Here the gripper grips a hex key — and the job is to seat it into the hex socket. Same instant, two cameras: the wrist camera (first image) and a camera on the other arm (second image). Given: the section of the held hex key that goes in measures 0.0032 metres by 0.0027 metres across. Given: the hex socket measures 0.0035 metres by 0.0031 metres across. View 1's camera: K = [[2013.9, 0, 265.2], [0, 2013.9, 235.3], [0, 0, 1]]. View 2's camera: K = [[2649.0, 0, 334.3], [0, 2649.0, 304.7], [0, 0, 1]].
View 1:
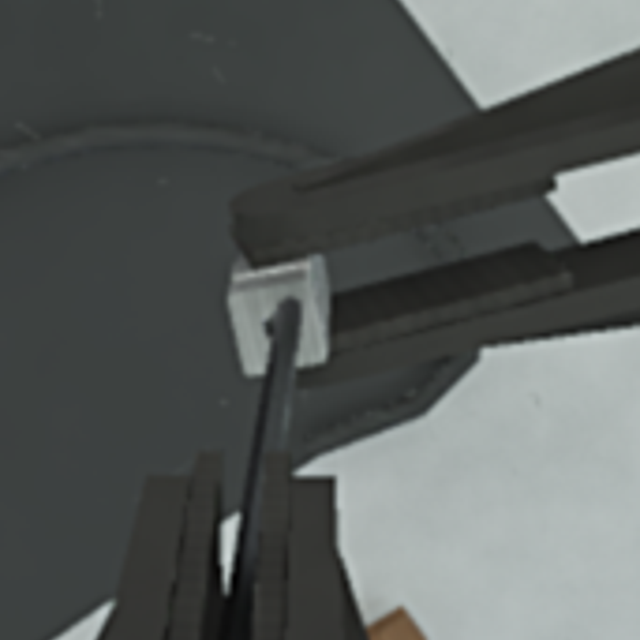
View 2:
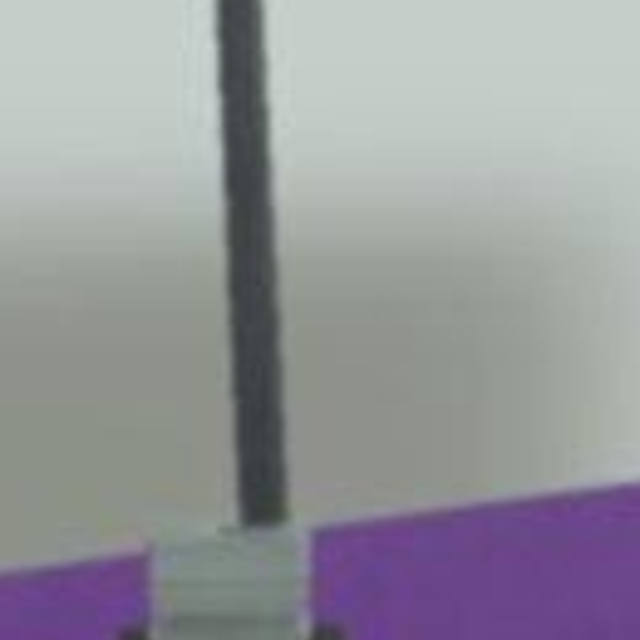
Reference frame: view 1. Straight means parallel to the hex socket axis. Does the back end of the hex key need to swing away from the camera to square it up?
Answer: No
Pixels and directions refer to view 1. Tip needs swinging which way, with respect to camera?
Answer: Away from the camera.
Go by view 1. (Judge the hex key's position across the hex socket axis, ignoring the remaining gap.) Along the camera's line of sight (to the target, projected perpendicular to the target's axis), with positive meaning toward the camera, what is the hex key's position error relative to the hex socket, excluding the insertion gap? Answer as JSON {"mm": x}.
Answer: {"mm": 2.7}
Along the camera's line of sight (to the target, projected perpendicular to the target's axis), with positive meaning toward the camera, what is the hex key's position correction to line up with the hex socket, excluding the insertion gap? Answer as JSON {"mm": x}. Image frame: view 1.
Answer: {"mm": -2.7}
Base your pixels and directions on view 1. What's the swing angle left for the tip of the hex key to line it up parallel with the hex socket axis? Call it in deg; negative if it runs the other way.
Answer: 1
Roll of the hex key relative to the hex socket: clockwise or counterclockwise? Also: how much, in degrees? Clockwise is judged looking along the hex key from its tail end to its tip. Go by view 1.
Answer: Can't tell exactly from this view: somewhere between 6 deg clockwise and 25 deg counterclockwise. A closer look or another angle would help.
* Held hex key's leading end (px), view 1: (290, 308)
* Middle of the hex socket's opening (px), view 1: (277, 328)
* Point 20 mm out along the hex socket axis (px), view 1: (269, 396)
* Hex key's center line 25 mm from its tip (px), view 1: (275, 401)
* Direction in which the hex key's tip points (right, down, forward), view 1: [0.07, -0.34, 0.94]
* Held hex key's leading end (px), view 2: (264, 525)
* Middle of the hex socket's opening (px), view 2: (229, 527)
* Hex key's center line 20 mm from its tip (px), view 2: (248, 202)
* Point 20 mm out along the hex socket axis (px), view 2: (224, 209)
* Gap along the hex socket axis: 0.4 mm
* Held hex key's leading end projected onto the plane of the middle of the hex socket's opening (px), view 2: (264, 531)
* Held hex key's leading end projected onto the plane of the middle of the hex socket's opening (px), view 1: (290, 306)
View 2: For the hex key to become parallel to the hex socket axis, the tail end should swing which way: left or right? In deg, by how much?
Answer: 2 deg right
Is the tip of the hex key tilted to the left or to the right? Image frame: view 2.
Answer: The tip is tilted to the right.
